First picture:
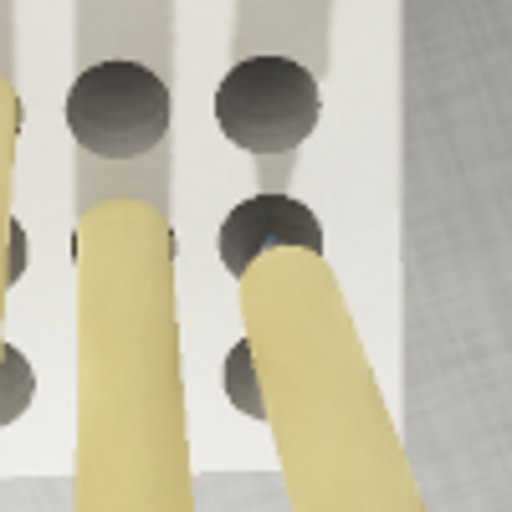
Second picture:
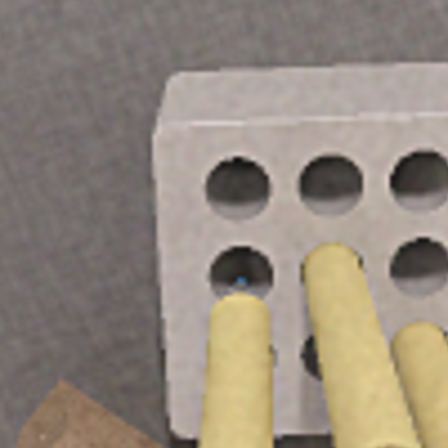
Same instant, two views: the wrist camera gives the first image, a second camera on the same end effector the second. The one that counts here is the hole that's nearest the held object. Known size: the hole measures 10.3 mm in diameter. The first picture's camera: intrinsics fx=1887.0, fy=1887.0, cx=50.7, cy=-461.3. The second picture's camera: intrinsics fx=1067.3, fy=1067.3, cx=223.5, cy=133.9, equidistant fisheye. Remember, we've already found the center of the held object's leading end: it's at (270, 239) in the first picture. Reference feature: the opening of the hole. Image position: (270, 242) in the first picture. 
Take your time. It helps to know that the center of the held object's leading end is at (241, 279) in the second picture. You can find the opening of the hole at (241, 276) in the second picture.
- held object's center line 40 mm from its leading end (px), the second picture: (236, 435)
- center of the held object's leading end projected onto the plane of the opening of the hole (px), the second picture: (241, 278)
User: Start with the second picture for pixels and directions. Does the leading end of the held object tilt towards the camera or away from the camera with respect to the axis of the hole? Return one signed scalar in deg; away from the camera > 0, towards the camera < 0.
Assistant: -8
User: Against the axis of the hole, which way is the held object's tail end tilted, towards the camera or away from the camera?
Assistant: away
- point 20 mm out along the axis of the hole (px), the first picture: (293, 367)
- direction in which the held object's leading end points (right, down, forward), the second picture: [0.03, -0.37, 0.93]
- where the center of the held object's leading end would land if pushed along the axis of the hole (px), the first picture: (270, 238)
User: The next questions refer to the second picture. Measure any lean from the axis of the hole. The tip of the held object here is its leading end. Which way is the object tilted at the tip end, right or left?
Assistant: Right
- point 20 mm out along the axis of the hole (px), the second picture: (243, 328)
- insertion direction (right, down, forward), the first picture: [0.01, -0.18, 0.98]
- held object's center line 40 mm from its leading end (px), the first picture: (340, 455)
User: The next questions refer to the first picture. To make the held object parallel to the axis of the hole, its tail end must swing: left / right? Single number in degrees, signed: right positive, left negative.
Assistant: -3
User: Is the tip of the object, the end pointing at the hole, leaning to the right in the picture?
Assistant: No
